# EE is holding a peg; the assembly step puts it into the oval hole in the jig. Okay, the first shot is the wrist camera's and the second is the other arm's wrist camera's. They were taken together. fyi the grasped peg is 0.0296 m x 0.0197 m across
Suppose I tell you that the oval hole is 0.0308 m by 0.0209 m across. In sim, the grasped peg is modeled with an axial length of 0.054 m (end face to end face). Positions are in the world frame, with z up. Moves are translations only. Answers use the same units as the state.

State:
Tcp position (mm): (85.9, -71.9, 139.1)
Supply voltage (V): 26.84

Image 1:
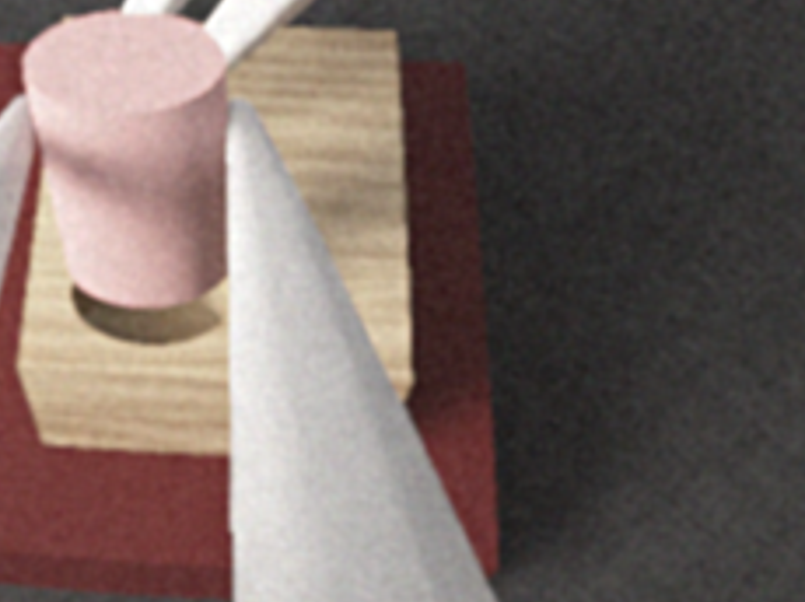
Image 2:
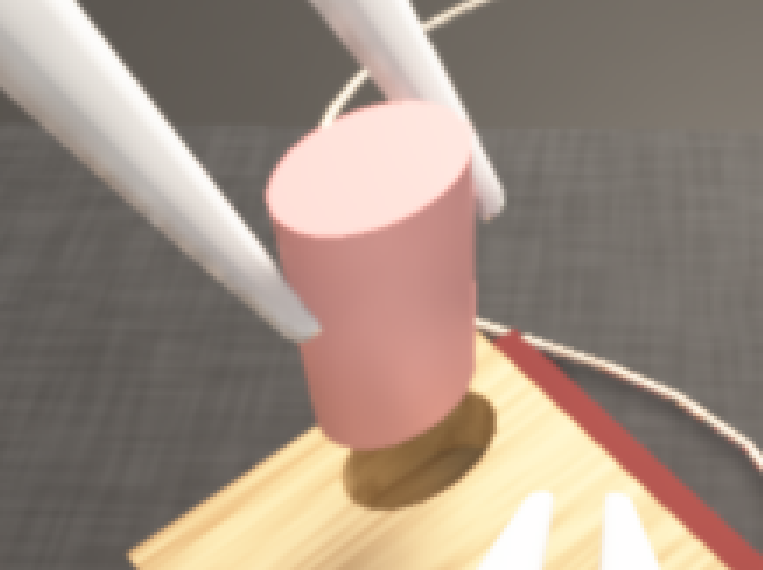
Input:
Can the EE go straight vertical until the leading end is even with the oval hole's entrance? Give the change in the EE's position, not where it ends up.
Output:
(0.0, 0.0, -18.3)
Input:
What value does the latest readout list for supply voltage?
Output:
26.84 V
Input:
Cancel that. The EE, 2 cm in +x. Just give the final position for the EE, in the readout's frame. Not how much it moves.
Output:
(105.9, -71.9, 139.1)
